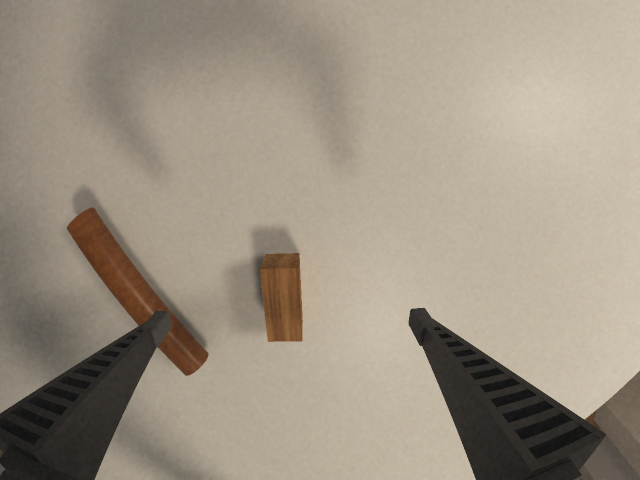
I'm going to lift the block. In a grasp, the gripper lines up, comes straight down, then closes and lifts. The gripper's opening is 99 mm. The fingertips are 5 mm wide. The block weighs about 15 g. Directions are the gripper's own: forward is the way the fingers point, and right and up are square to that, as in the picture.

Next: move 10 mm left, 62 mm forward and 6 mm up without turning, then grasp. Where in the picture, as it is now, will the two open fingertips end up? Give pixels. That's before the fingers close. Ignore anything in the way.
[193, 256] and [360, 253]

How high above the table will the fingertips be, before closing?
14 mm

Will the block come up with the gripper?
No.

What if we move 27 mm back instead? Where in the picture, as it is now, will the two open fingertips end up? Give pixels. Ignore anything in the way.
[144, 356] and [430, 356]

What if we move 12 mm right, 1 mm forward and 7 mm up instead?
[195, 304] and [438, 298]

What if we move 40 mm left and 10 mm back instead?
[86, 324] and [310, 336]

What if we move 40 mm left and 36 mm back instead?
[54, 356] and [312, 383]
